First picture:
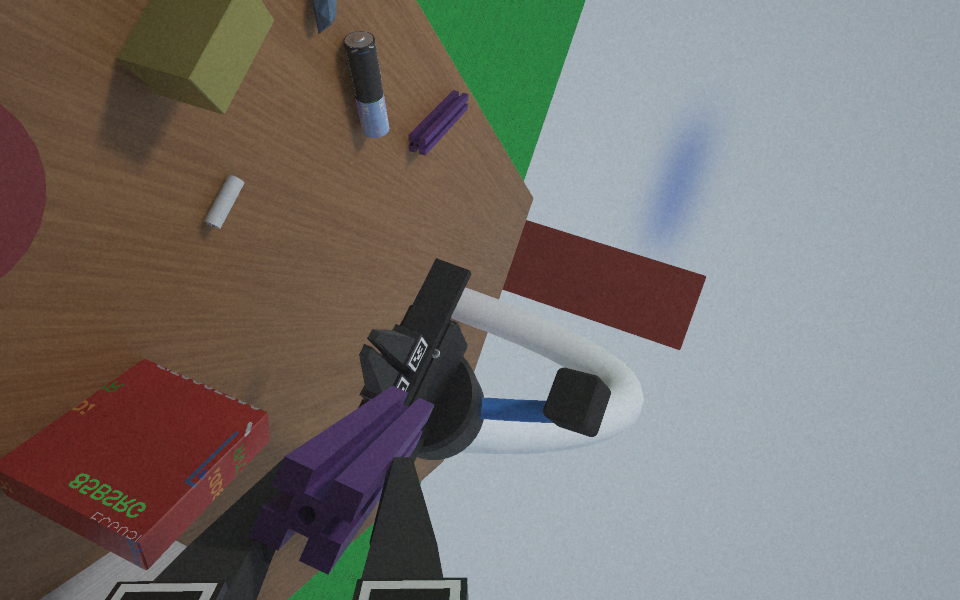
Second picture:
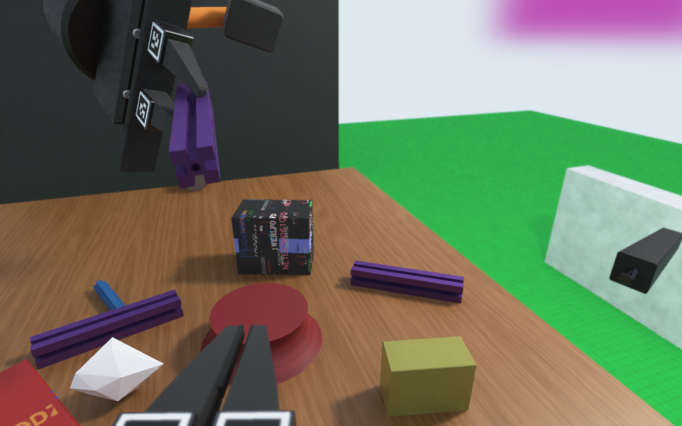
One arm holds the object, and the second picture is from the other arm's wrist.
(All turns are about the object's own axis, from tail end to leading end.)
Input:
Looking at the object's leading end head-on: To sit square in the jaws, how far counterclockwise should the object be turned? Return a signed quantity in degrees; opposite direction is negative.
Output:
-25
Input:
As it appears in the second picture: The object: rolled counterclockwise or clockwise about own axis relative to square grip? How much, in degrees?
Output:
25° counterclockwise
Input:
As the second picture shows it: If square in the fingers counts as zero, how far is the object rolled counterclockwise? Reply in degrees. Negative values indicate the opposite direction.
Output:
25
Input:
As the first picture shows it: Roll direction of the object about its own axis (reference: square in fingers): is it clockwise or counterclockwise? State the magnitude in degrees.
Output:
25° clockwise
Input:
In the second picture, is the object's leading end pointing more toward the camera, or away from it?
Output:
toward
